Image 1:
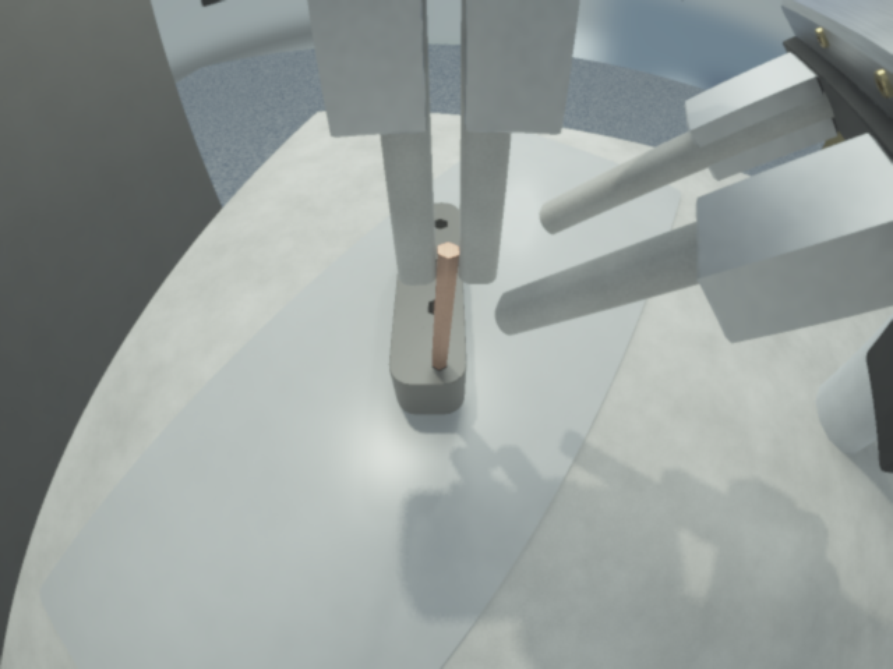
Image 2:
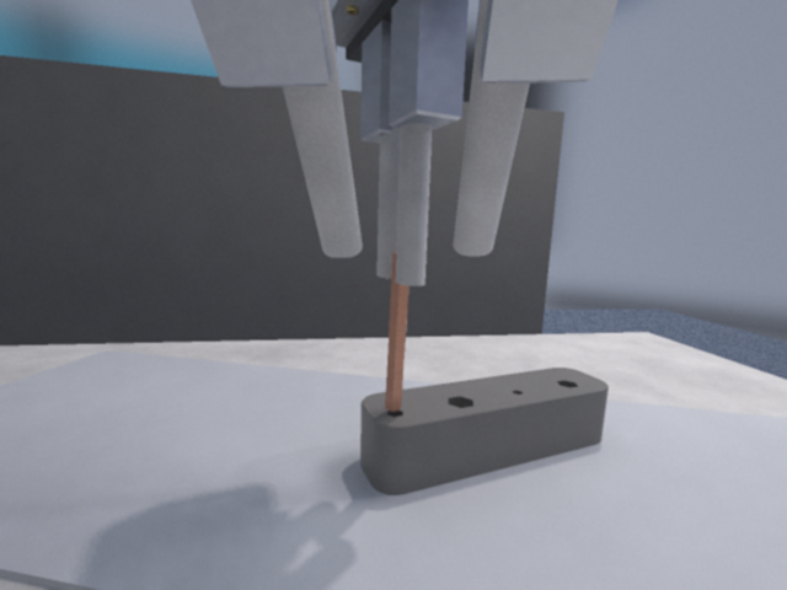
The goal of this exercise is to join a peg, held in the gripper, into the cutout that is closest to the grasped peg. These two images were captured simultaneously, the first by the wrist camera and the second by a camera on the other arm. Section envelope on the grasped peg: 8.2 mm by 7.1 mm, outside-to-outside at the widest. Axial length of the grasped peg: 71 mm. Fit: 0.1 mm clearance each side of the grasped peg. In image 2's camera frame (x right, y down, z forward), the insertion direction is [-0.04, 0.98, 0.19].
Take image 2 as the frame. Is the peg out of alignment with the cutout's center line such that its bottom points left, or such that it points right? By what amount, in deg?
Left, 1.4°
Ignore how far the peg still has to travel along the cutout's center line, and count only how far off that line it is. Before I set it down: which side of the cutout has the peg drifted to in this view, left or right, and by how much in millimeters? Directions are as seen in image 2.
Left, 1 millimeter
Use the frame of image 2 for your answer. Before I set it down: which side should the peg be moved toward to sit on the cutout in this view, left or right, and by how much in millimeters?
Right, 1 millimeter
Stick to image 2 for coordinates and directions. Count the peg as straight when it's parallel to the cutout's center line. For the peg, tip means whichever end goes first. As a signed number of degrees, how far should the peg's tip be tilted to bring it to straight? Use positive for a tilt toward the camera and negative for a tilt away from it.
+3.7°
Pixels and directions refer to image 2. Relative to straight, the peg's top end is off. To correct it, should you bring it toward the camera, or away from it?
away
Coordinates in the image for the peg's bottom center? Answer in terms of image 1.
[439, 362]
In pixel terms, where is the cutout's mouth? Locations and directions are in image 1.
[439, 363]
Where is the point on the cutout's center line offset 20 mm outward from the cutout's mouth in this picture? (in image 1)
[438, 339]
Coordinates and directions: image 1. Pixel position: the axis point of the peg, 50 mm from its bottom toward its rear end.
[445, 291]
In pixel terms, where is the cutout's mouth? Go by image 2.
[395, 413]
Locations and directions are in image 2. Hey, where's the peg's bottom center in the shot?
[393, 407]
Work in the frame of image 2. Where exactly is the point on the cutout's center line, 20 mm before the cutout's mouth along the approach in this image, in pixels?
[396, 371]
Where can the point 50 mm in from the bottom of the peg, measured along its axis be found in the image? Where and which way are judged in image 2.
[399, 302]
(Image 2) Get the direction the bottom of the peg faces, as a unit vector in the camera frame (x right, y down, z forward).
[-0.06, 0.97, 0.25]
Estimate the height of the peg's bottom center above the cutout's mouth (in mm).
3 mm
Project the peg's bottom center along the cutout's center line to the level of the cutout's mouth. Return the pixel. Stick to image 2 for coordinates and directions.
[392, 413]
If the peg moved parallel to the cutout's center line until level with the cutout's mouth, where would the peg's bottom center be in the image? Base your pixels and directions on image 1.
[439, 365]
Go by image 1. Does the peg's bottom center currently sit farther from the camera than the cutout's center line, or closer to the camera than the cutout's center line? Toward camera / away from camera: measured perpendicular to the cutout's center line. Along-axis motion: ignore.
Closer
